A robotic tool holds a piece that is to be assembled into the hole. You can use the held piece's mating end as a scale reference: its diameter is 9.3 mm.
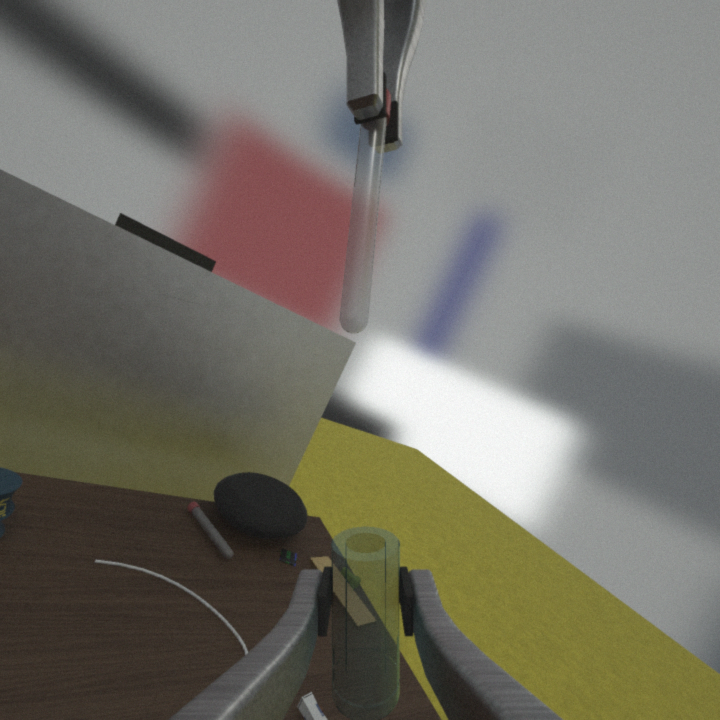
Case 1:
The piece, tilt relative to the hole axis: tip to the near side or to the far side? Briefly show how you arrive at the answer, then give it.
If it were straight, the piece would be seen about 94° from end-on
It's seen about 106° from end-on
Its tail end leans 106 - 94 = 12° to the far side, so its tip points to the near side
So: Near side
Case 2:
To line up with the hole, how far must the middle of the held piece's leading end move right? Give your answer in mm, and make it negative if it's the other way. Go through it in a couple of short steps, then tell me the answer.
Tip at [352, 332], hole at [365, 542]
Gap along the axis ≈ 65.4 mm
Pushed straight in, it lands at [352, 532]
Its miss has a component of 13.1 px left
Scale that way ≈ 3.14 px/mm
Offset = 13.1 / 3.14 = 4.2 mm
So: +4.2
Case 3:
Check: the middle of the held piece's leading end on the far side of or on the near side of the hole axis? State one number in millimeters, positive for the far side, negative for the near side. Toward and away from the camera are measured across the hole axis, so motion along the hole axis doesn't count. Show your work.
Tip at [352, 332], hole at [365, 542]
Gap along the axis ≈ 65.4 mm
Pushed straight in, it lands at [352, 532]
Its miss has a component of 9.6 px to the far side
Scale that way ≈ 1.54 px/mm
Offset = 9.6 / 1.54 = 6.2 mm
So: +6.2
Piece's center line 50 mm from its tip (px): [366, 195]
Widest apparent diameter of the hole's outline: 40 px
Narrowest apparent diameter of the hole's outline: 20 px
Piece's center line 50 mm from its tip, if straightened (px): [352, 176]
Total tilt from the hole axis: 13°
